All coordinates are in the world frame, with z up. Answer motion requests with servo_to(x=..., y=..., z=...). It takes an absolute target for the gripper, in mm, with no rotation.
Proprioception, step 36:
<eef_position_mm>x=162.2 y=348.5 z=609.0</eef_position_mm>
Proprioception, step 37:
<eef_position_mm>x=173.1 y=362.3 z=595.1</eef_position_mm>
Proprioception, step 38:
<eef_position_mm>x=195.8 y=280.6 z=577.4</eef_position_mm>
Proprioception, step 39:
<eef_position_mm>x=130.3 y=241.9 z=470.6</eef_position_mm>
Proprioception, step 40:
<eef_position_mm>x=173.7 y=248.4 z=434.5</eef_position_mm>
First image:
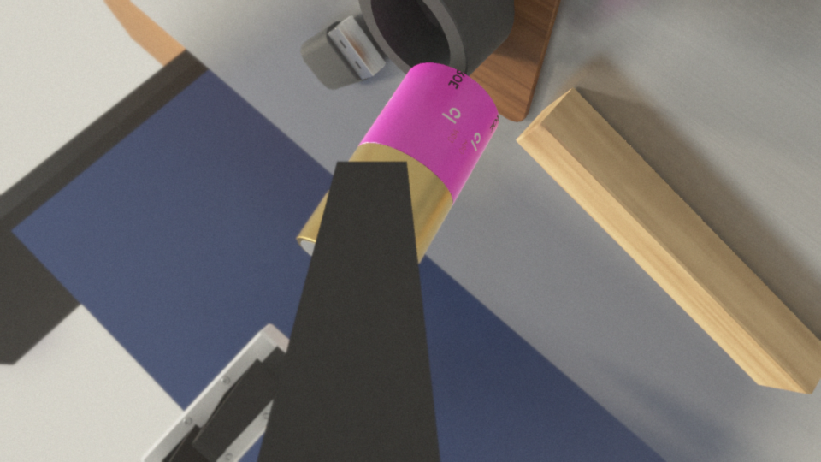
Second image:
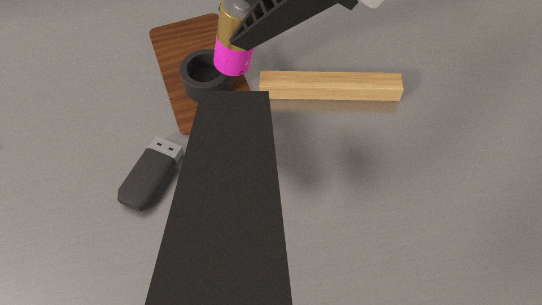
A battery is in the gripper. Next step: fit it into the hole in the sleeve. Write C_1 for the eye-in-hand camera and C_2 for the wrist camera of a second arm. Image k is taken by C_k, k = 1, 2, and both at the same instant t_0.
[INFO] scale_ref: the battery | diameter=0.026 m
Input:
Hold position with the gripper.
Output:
servo_to(x=173.7, y=248.4, z=434.5)
